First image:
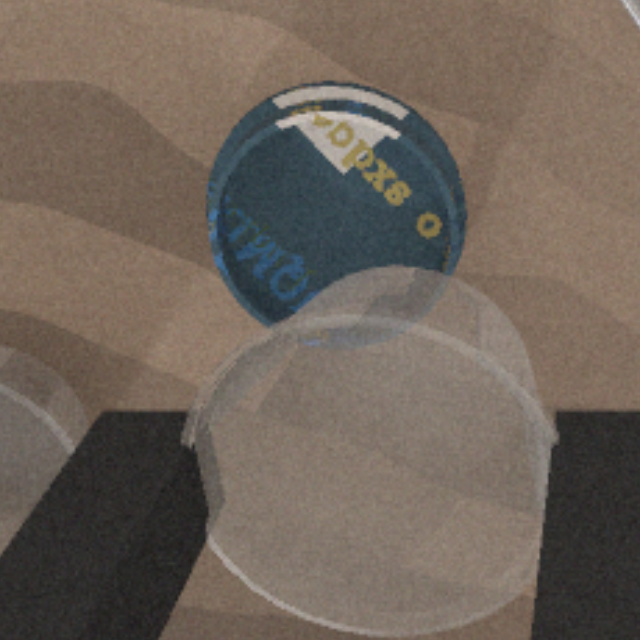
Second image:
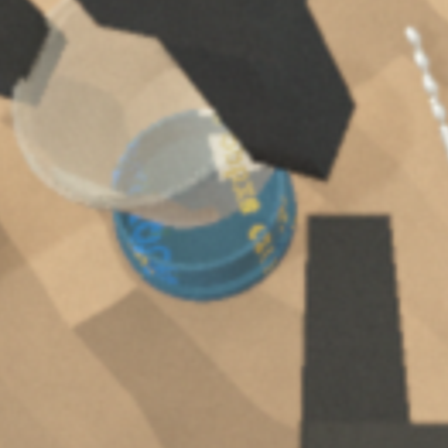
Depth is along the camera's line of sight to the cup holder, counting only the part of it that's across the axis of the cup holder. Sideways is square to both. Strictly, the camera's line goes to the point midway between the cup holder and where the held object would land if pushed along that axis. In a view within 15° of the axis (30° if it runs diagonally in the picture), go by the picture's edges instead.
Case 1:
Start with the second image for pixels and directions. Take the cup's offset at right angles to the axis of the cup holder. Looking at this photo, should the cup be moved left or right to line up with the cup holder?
It should be moved left.
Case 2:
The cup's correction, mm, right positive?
-3.1 mm
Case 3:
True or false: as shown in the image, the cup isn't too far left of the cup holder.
True
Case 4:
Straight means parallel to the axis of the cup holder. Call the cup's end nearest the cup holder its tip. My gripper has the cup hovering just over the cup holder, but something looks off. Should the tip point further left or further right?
Further left.
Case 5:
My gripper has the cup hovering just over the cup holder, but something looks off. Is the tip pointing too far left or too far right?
Too far right.
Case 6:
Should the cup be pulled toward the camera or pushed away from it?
pushed
